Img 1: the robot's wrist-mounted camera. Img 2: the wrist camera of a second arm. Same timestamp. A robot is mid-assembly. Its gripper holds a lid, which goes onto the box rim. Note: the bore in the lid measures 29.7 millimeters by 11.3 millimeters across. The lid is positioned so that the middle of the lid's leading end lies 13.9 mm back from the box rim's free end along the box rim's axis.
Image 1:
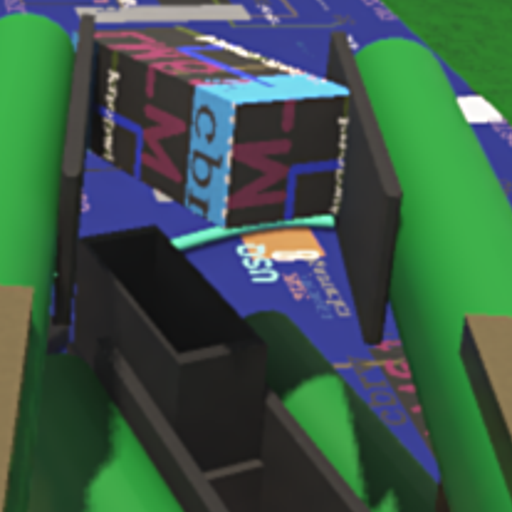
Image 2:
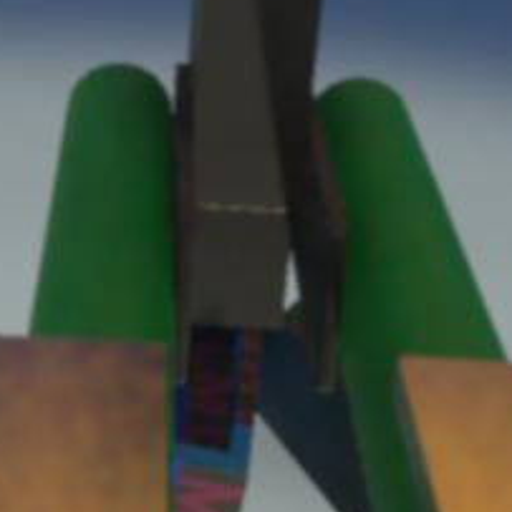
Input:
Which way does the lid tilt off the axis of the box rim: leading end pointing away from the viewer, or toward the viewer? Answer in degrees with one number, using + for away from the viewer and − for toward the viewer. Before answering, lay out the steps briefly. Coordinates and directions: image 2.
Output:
Leading end at (195, 351)
10 mm back along its center line: (182, 413)
If it were straight, that would be at (189, 420)
The difference has a component of 6.1 px away from the viewer
At about 5.24 px/mm, that's 6.1 / 5.24 = 1.2 mm
Its back end leans asin(1.2 / 10) = 7° that way, so its leading end points toward the viewer
Answer: -7

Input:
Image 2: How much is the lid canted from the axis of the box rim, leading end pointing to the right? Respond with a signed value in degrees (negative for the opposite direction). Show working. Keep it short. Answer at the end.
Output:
Leading end at (195, 351)
10 mm back along its center line: (182, 413)
If it were straight, that would be at (189, 420)
The difference has a component of 7.4 px to the left
At about 8.07 px/mm, that's 7.4 / 8.07 = 0.9 mm
Its back end leans asin(0.9 / 10) = 5° that way, so its leading end points to the right
Answer: +5

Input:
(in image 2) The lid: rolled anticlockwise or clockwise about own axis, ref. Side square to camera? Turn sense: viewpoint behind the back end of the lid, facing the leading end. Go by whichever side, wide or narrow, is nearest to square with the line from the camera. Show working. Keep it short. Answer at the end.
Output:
Across its leading end, its midline runs from (129, 338) to (260, 365)
Square to the camera, that would run from (130, 337) to (260, 366)
So it's rolled about 2° clockwise
Answer: Clockwise

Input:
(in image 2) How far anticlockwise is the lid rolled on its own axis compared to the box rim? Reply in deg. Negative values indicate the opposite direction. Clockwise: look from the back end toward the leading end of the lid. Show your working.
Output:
Across its leading end, its midline runs from (129, 338) to (260, 365)
Matched to the box rim, that would run from (129, 343) to (260, 359)
So it's rolled about 6° anticlockwise
Answer: +6

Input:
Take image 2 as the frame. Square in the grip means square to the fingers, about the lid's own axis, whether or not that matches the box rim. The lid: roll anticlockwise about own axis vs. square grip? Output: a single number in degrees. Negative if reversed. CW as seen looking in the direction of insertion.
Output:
+31
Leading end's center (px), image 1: (196, 174)
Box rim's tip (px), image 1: (166, 287)
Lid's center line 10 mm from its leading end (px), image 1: (203, 89)
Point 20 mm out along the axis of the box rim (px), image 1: (177, 129)
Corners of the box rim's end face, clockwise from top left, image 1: (77, 237), (156, 224), (268, 344), (179, 364)
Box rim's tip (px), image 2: (228, 253)
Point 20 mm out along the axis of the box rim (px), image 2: (215, 395)
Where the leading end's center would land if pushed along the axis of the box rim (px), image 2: (203, 251)
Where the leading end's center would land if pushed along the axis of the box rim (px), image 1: (188, 283)

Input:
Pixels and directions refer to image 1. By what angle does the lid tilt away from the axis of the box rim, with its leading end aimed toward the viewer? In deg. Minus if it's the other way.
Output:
+9
